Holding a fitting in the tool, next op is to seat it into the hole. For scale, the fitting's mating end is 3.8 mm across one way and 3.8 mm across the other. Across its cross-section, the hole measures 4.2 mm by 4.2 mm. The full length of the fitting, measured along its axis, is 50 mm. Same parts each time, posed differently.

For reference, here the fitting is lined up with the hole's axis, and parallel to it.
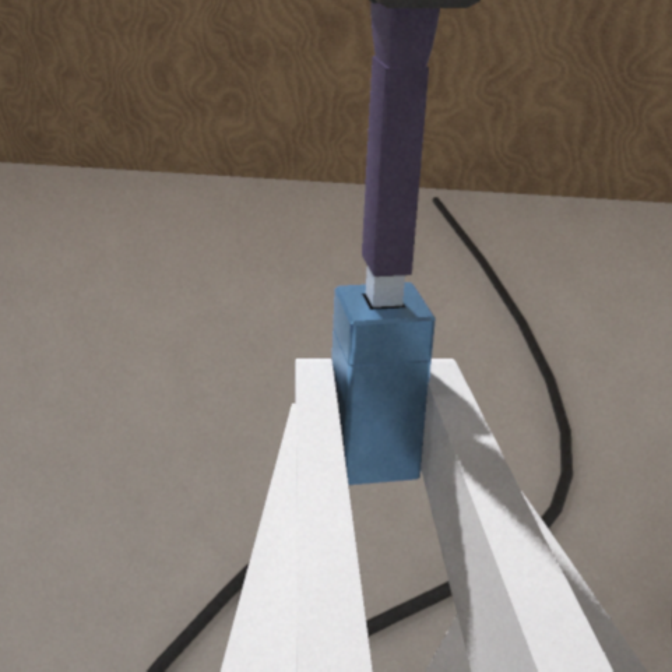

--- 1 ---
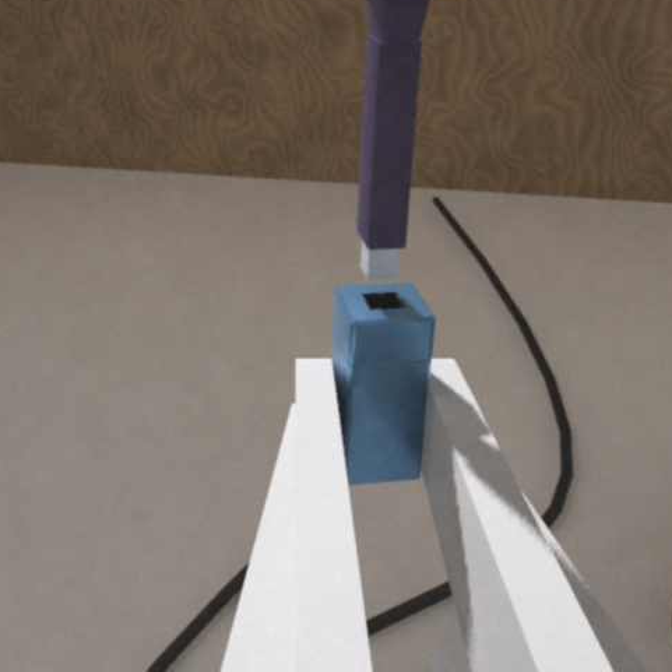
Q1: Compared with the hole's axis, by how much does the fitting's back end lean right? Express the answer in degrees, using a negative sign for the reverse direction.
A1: 0
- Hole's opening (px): [383, 300]
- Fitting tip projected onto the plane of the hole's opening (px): [377, 288]

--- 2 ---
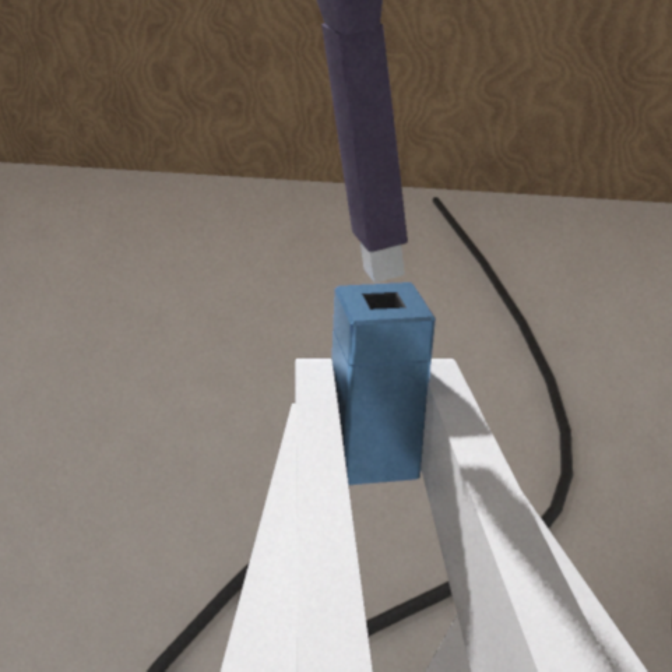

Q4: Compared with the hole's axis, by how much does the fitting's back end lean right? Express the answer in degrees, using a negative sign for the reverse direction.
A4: -10
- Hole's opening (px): [383, 300]
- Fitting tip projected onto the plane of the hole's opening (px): [381, 312]

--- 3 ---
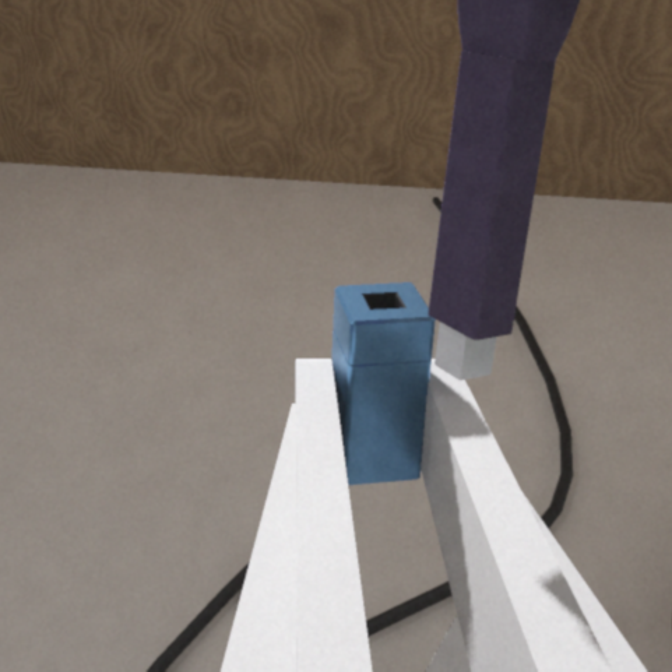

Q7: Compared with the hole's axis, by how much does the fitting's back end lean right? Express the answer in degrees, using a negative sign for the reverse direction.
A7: 2
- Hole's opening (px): [383, 300]
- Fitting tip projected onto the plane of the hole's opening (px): [456, 419]

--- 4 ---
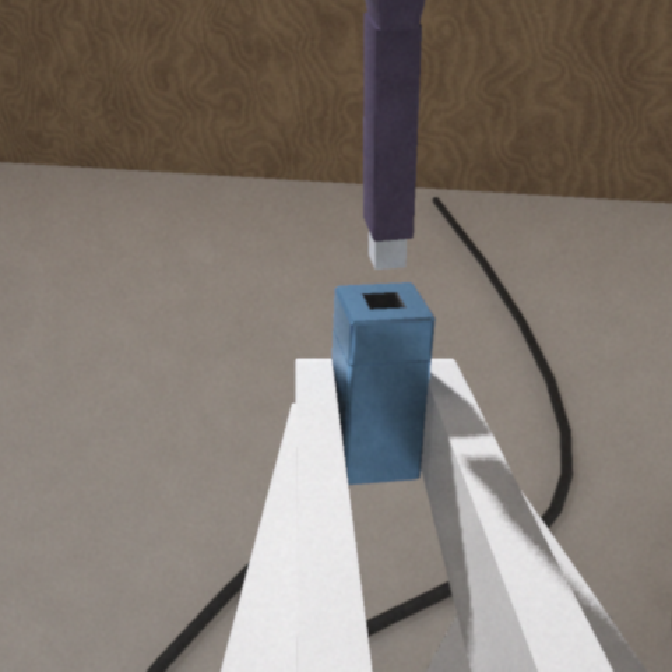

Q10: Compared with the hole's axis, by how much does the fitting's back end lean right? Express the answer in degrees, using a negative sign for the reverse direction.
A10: -2
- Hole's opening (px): [383, 300]
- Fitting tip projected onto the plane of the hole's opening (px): [384, 301]

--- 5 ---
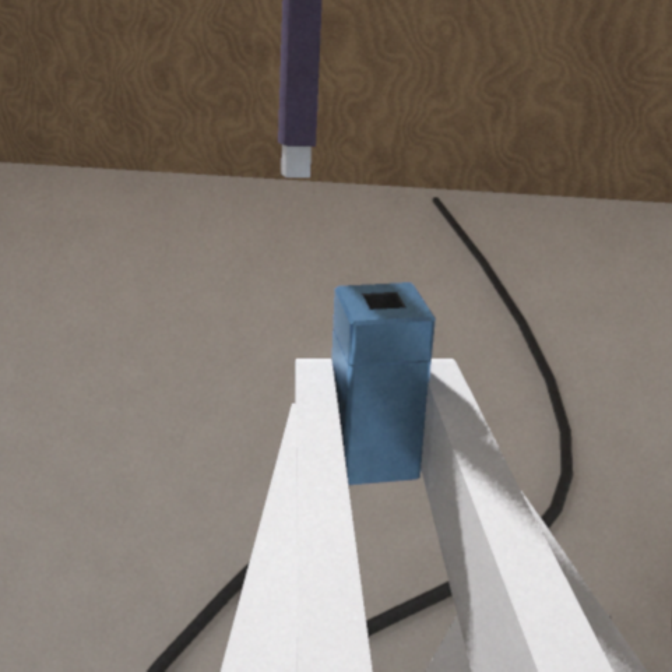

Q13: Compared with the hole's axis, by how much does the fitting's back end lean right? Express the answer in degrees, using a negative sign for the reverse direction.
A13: 0
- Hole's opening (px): [383, 300]
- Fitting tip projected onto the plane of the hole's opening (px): [294, 211]

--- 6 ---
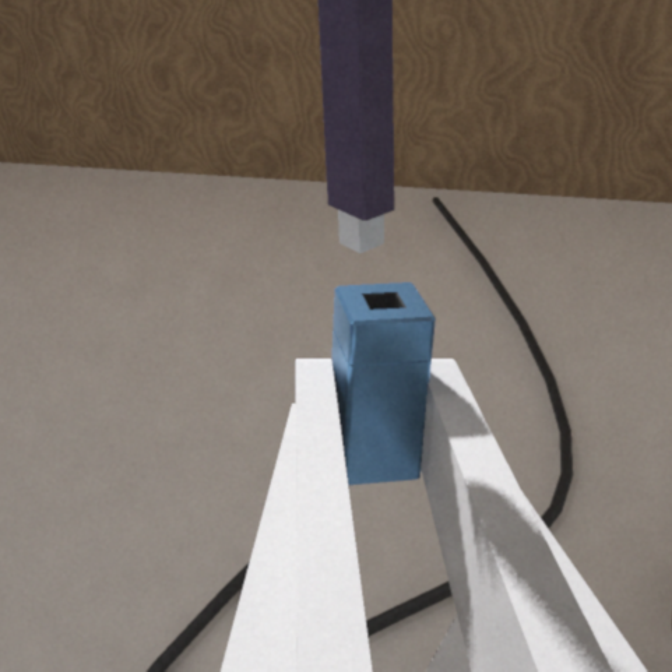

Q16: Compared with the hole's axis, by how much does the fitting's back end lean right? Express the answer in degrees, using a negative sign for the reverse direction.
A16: -4
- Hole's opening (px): [383, 300]
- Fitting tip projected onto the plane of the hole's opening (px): [358, 305]

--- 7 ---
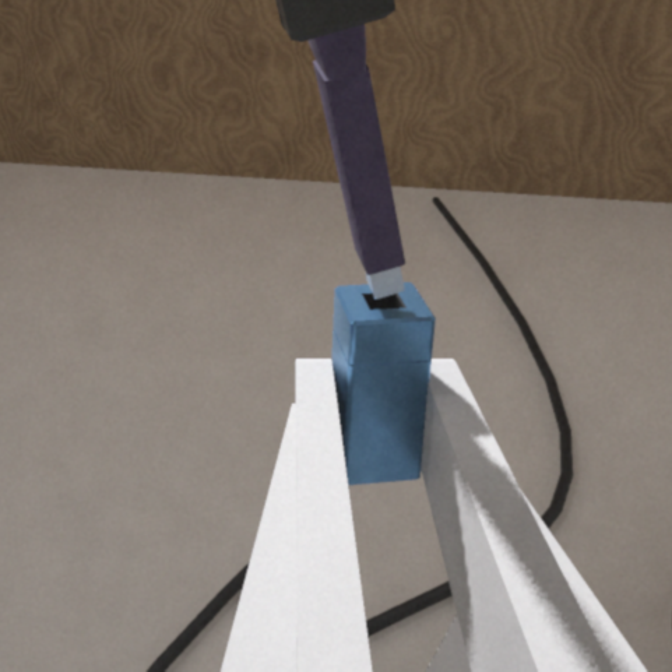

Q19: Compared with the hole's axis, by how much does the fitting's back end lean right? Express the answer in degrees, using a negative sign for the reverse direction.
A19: -13
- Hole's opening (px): [383, 300]
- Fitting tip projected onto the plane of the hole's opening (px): [385, 300]
